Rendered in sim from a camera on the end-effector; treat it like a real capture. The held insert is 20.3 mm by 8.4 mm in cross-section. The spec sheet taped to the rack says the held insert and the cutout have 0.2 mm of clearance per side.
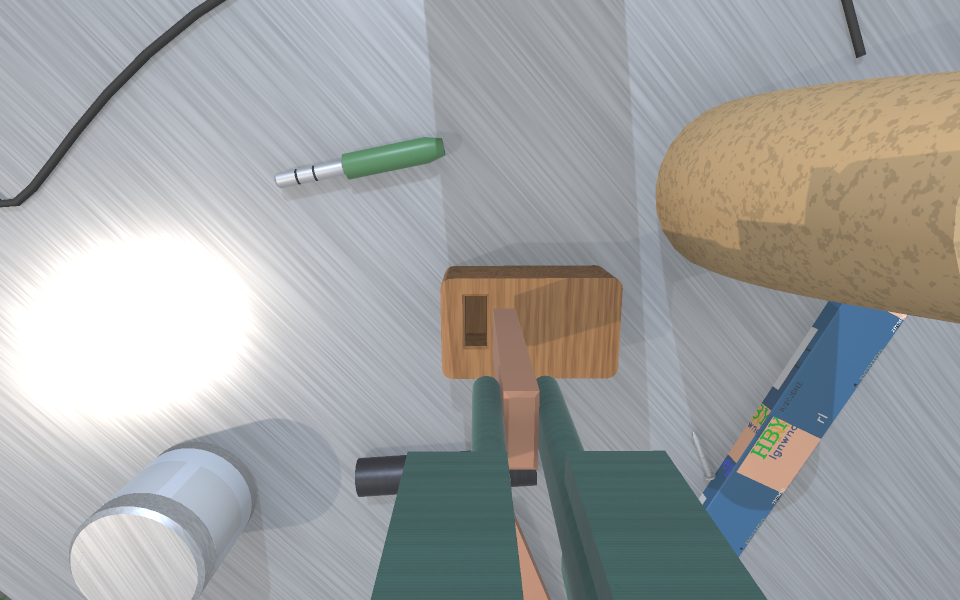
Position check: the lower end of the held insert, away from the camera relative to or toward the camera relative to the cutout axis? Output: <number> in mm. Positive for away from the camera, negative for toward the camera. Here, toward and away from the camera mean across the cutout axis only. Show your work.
Tip at (503, 333), cutout at (475, 322)
Gap along the axis ≈ 8.0 mm
Pushed straight in, it lands at (503, 327)
Its miss has a component of 8.1 px away from the camera
Scale that way ≈ 2.43 px/mm
Offset = 8.1 / 2.43 = 3.3 mm
Answer: +3.3
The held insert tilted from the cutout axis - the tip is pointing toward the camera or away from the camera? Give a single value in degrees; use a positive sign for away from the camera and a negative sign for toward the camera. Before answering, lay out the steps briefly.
Tip at (503, 333)
50 mm back along its center line: (512, 380)
If it were straight, that would be at (512, 380)
The difference has a component of 0.0 px toward the camera
At about 3.18 px/mm, that's 0.0 / 3.18 = 0.0 mm
Its rear end leans asin(0.0 / 50) = 0° that way
Answer: 0
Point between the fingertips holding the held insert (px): (515, 400)
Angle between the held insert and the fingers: 0°
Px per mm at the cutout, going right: 2.5
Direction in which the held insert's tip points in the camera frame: [0.00, -0.24, 0.97]
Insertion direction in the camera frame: [0.00, -0.24, 0.97]
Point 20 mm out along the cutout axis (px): (475, 336)
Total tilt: 0°
